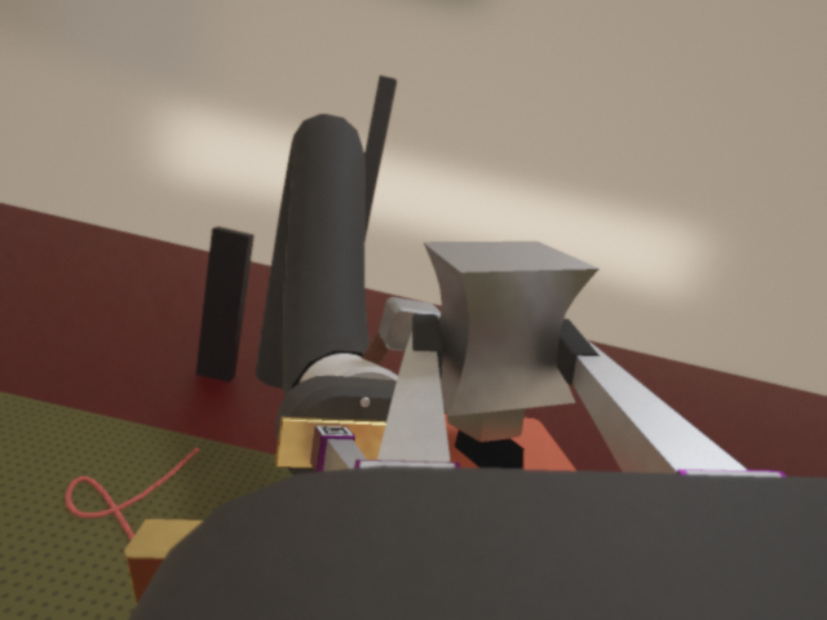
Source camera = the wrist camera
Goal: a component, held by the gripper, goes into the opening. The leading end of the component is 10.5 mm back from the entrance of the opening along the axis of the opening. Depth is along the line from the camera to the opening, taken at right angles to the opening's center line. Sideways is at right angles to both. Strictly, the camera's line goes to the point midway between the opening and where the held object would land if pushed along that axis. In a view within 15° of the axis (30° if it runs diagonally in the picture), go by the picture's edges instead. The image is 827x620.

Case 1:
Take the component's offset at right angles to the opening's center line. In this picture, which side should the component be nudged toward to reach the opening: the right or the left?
It should be nudged toward the right.
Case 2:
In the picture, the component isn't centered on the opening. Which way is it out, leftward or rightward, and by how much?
Leftward, 5.1 mm
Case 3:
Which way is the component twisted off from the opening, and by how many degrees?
Clockwise, 2°
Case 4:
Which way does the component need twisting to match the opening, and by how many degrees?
Counterclockwise, 2°
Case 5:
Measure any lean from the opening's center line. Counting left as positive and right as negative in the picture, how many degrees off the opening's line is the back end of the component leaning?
14°
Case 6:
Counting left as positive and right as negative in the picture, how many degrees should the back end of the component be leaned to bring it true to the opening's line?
-14°
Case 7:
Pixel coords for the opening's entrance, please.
(490, 447)
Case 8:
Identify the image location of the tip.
(485, 419)
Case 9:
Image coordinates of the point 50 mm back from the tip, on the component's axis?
(502, 275)
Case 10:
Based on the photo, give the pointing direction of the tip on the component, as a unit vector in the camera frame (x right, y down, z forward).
[-0.05, 0.94, 0.34]
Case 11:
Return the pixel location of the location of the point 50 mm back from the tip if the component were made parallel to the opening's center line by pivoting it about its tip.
(544, 285)
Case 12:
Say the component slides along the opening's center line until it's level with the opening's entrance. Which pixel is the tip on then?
(475, 443)
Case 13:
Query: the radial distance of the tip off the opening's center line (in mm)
5.4 mm
